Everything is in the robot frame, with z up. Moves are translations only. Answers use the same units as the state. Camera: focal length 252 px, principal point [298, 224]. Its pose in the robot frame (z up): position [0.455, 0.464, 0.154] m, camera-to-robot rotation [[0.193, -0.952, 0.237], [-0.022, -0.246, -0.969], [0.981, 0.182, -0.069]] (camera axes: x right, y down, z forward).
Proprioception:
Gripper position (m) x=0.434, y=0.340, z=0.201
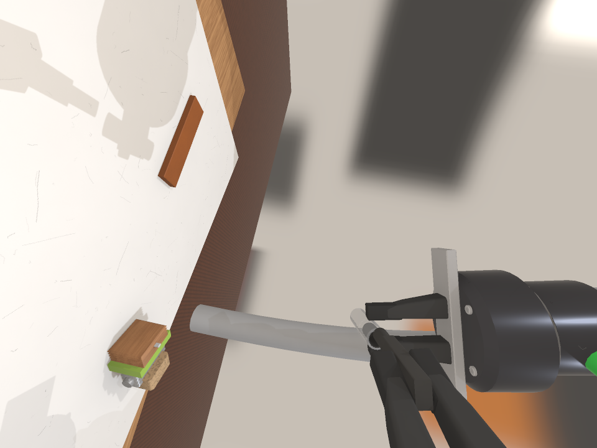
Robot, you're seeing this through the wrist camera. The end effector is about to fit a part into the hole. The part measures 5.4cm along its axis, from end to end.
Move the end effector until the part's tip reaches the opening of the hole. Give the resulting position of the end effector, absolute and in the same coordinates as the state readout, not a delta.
x=0.430, y=0.333, z=0.202

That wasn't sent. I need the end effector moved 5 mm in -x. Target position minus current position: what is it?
x=-0.005, y=0.000, z=0.000
